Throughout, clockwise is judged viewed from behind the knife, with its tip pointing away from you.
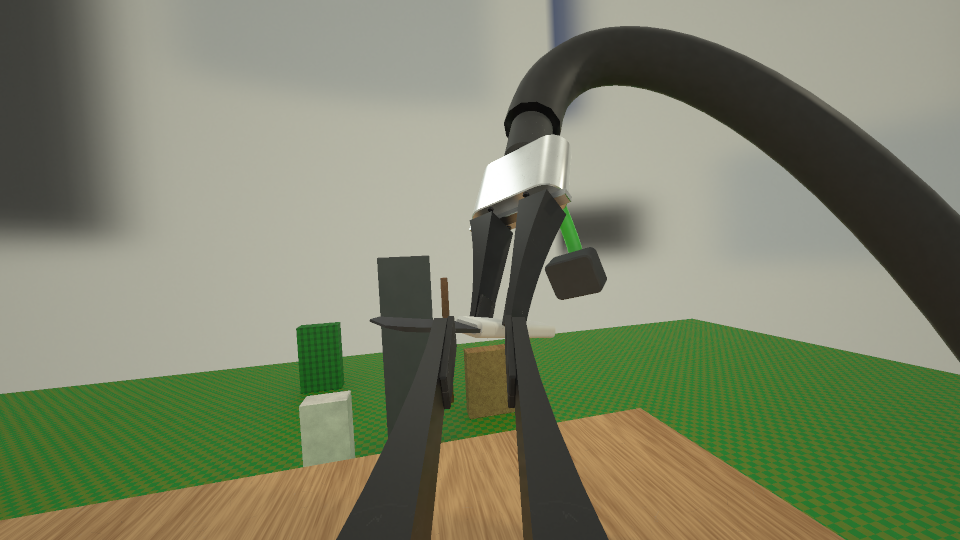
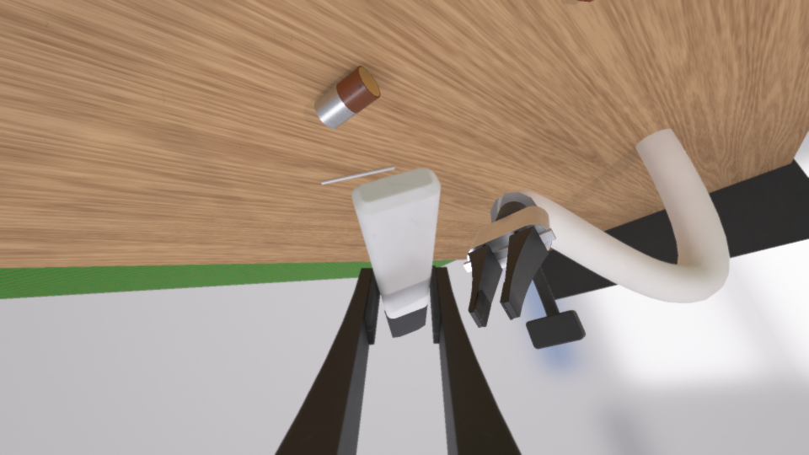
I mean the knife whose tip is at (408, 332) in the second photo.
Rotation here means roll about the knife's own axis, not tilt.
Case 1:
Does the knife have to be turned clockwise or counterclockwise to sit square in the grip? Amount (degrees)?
20° clockwise
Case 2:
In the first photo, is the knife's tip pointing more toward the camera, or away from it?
toward
